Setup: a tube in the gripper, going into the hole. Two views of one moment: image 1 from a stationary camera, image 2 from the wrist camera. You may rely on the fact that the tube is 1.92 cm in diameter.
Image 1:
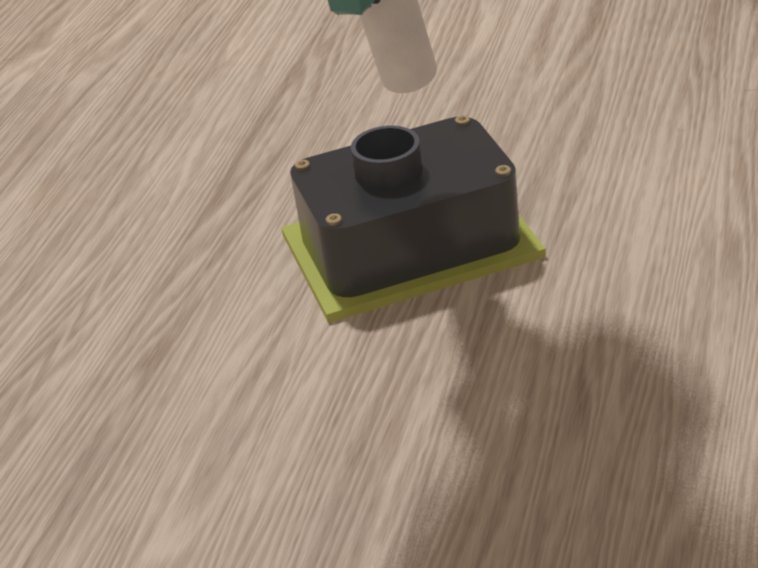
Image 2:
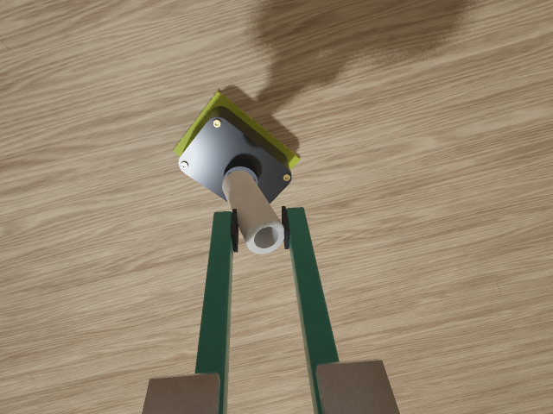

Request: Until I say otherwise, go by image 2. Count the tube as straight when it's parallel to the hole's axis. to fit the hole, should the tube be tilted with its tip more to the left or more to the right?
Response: right
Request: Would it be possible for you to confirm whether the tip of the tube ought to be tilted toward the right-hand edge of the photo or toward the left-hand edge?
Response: It ought to be tilted toward the right-hand edge.
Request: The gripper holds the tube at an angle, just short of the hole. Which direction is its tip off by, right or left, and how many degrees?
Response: Left, 15 degrees
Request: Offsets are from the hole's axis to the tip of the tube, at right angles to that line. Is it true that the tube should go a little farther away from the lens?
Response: Yes
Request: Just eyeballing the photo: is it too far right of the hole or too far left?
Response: It's too far left.
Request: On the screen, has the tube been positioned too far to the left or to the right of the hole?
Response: It has been positioned too far to the left.
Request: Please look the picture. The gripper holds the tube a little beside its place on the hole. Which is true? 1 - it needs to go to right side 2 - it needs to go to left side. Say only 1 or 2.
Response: 1
